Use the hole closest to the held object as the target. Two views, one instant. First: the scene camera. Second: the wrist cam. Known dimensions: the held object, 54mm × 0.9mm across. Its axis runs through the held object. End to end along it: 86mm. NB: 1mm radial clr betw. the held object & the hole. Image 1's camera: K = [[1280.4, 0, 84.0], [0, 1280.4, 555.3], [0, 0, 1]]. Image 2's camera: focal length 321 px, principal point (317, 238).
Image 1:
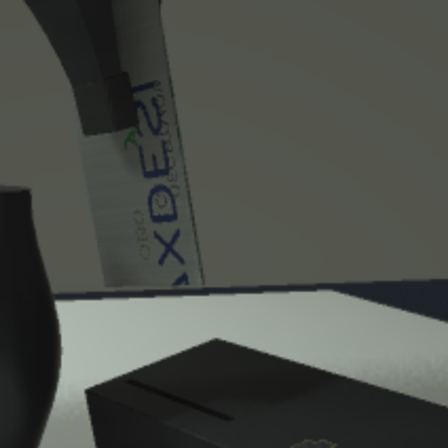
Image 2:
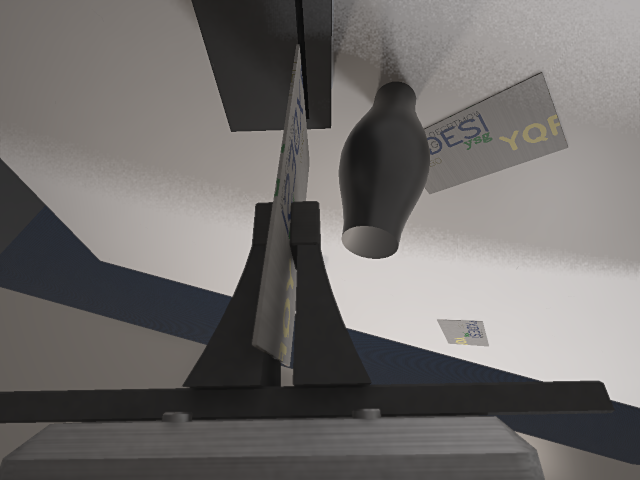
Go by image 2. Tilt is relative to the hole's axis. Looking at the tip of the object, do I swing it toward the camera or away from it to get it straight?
Away
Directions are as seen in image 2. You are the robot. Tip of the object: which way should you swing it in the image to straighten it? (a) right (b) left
b
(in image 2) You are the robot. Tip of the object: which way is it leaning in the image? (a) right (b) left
a
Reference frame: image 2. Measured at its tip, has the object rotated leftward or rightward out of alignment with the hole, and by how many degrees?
Rightward, 4°
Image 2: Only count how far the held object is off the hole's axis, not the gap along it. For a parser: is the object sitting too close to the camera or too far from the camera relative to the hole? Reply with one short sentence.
It is too far from the camera.
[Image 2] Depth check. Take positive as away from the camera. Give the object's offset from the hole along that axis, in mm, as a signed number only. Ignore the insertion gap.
+1.2
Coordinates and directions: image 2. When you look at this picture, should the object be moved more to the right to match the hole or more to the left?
left
